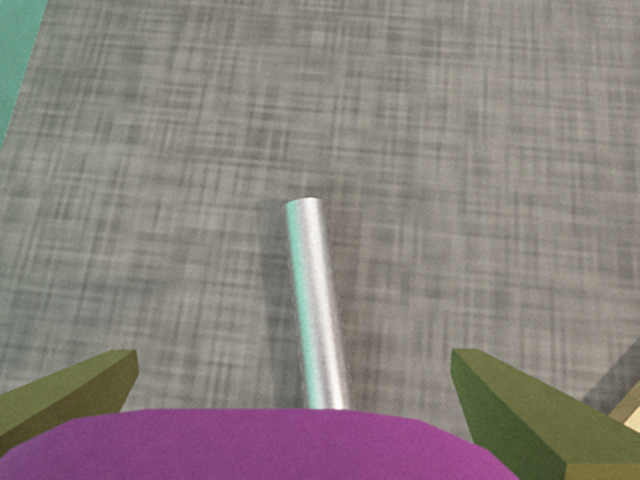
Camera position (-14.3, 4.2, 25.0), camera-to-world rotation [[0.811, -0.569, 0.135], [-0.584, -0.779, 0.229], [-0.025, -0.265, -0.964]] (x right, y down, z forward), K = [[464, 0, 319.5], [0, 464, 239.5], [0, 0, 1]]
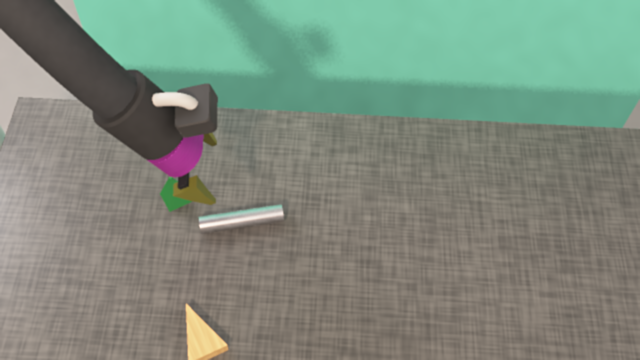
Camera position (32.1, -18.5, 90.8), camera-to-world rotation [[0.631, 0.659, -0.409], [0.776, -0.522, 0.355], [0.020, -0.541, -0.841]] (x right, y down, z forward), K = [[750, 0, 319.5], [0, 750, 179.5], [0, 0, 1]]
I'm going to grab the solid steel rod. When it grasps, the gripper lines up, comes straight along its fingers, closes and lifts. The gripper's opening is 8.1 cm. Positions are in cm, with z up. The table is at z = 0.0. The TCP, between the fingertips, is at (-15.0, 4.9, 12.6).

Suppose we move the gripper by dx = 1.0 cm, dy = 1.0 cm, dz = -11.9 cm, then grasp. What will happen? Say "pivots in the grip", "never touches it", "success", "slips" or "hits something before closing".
success
